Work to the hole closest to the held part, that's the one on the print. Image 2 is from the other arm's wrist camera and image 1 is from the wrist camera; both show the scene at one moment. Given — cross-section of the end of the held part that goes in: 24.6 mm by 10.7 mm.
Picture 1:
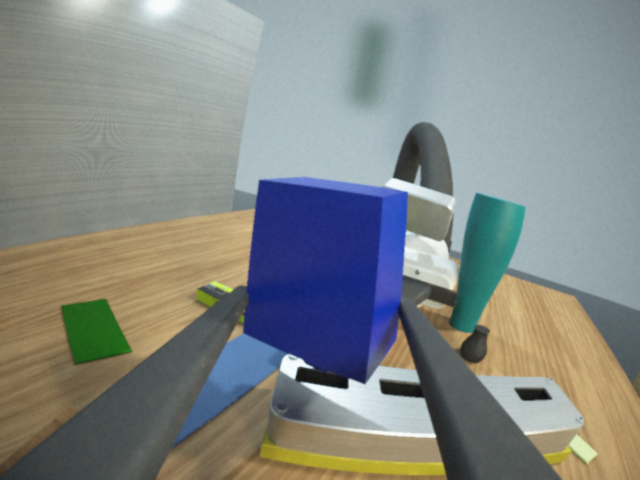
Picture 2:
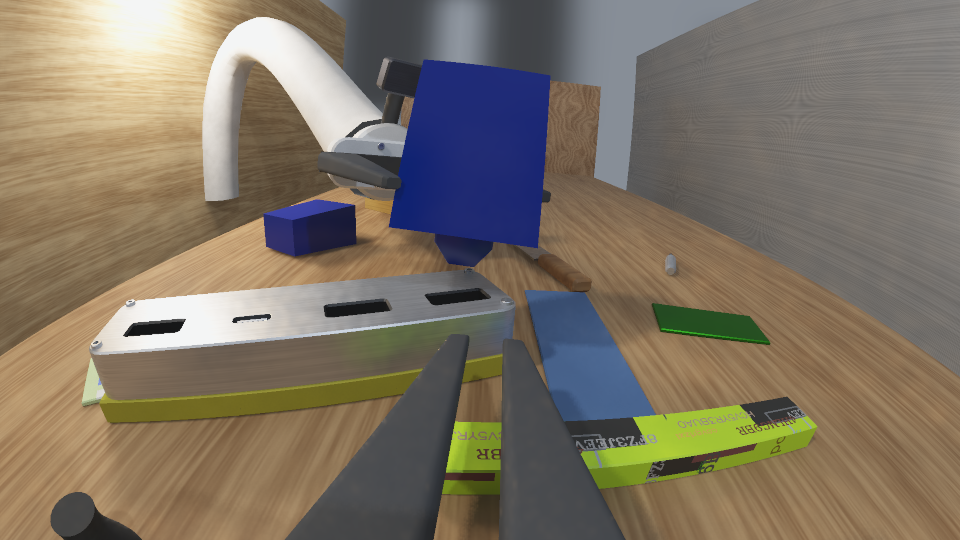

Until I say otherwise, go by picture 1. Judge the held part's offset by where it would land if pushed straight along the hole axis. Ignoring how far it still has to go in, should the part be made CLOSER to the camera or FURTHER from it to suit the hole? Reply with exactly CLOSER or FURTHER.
FURTHER

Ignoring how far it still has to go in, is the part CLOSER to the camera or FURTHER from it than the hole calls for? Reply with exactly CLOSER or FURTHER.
CLOSER

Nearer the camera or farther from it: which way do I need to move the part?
Farther from it.

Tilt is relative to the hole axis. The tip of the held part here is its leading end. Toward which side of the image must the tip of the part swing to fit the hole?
Left

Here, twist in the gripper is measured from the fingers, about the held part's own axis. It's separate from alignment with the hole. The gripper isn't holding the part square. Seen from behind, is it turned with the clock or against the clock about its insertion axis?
It's turned with the clock.

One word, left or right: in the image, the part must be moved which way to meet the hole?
right

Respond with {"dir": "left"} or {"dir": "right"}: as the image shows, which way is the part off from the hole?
{"dir": "left"}

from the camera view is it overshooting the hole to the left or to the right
to the left

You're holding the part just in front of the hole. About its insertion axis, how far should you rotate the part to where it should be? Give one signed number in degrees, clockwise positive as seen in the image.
-26°

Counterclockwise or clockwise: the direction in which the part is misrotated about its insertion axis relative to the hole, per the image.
clockwise

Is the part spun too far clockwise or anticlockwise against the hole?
clockwise
